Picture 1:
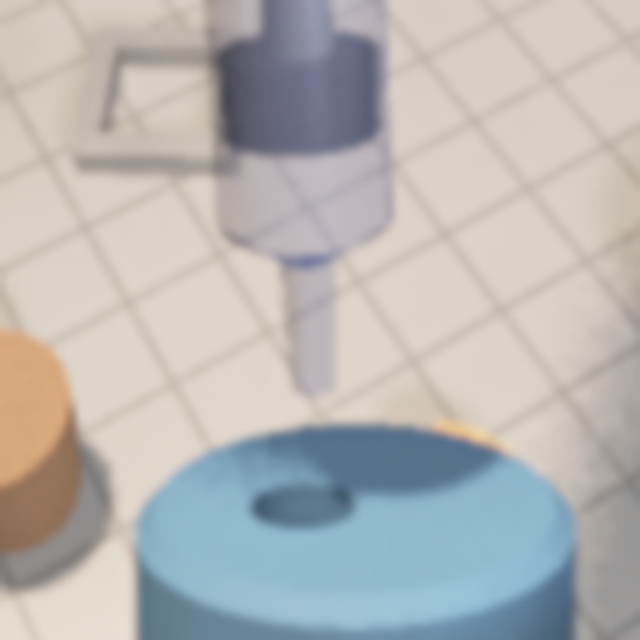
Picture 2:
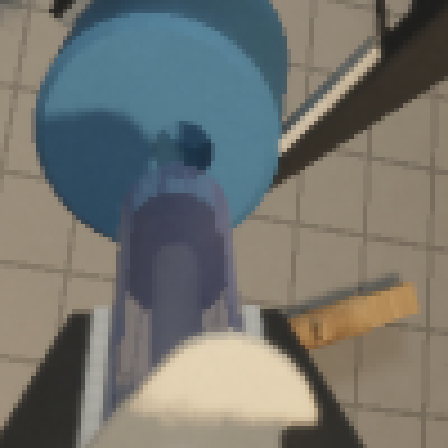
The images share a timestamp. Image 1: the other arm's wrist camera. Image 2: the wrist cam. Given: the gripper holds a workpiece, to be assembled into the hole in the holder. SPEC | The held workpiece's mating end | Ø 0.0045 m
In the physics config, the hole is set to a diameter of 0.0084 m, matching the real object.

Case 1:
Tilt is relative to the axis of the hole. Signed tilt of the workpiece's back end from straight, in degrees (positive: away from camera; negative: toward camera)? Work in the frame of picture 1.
-8°
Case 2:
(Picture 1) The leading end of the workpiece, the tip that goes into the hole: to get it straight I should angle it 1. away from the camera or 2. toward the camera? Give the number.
2
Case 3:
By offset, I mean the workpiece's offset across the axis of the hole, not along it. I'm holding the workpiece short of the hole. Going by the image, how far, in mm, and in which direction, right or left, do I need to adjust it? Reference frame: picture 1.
1 mm, left
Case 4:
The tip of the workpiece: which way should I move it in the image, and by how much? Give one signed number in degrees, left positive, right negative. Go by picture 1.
3°
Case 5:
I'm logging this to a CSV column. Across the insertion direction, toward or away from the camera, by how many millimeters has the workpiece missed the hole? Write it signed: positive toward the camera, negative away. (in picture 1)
1
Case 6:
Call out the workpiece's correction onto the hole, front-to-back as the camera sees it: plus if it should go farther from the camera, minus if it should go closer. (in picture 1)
+1 mm
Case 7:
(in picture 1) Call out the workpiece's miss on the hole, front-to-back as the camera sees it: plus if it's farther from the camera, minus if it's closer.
-1 mm
